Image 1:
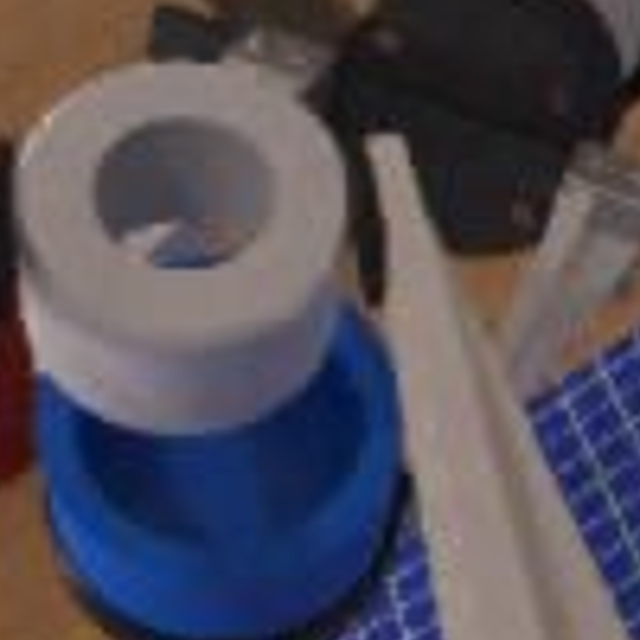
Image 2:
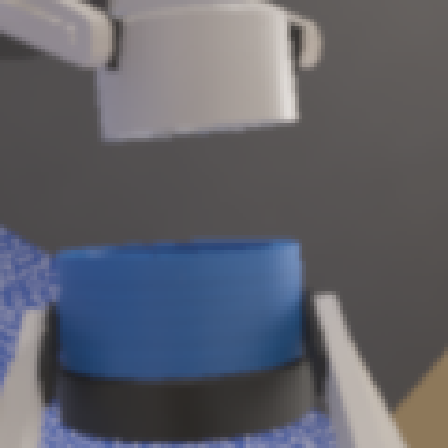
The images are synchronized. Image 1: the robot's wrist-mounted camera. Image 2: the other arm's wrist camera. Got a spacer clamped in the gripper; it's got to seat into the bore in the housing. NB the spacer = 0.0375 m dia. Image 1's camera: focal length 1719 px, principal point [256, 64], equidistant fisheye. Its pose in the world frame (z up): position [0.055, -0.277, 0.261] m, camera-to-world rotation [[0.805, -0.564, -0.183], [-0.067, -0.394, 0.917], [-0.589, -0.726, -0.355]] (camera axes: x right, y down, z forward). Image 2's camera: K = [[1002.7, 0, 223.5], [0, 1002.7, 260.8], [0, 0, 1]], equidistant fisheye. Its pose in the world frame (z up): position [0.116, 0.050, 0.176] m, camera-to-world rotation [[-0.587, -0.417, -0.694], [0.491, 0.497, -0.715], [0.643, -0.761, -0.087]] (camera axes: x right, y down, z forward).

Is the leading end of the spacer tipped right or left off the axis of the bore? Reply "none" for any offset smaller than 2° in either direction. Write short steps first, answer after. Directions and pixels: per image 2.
Leading end at [199, 129]
20 mm back along its center line: [189, 27]
If it were straight, that would be at [195, 27]
The difference has a component of 5.8 px left
At about 5.16 px/mm, that's 5.8 / 5.16 = 1.1 mm
Its tail end leans asin(1.1 / 20) = 3° that way, so its leading end points right
Answer: right

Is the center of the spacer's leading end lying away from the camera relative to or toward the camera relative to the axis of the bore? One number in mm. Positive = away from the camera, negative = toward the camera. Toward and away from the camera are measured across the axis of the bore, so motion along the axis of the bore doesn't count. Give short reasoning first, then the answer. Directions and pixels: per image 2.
Image 2: leading end at [199, 129], bore at [177, 248]
Image 1: leading end at [180, 293], bore at [219, 411]
Let g be the gap along the axis, d the offset away from image 2's camera, and s the offset to the right in image 2
s ≈ 5.4 mm
In image 2 it looks 22.7 mm out along the axis: 1.0 g + 0.05 d = 22.7
In image 1 it looks 14.2 mm out along the axis: 0.46 g - 0.78 d + 0.43 s = 14.2
Solving: g = 22.8 mm, d = -1.8 mm
Answer: -1.8

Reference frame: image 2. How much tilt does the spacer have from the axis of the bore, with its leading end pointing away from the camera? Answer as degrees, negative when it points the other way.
+2
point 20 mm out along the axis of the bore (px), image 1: [215, 334]
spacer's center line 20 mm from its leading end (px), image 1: [183, 197]
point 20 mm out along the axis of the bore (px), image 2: [172, 145]
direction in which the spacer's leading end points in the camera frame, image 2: [0.10, 0.99, 0.10]
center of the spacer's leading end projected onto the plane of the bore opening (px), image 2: [204, 247]
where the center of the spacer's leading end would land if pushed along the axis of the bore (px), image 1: [188, 384]

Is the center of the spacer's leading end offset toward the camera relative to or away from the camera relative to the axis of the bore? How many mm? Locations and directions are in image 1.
away, 4.3 mm

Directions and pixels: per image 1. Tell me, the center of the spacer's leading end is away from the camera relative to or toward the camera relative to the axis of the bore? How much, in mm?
away, 4.3 mm
